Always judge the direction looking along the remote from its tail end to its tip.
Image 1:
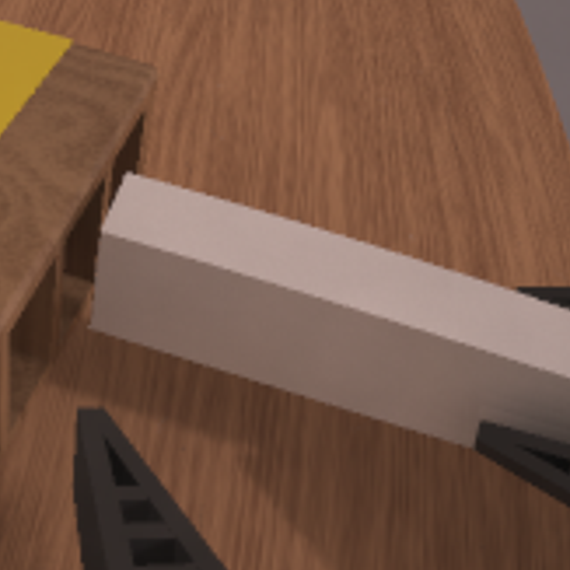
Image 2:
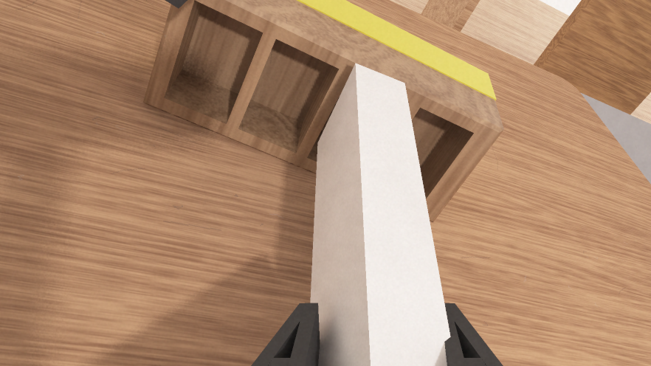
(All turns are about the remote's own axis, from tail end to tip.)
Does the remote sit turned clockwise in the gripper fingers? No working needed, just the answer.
Yes
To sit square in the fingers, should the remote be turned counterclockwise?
Yes
